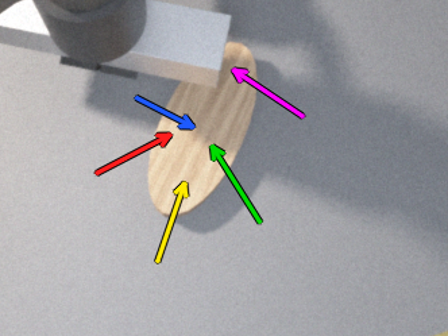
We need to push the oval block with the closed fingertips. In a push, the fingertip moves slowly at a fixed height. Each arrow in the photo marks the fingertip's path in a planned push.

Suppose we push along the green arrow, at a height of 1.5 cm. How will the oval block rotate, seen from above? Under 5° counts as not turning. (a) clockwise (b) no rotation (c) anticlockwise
b
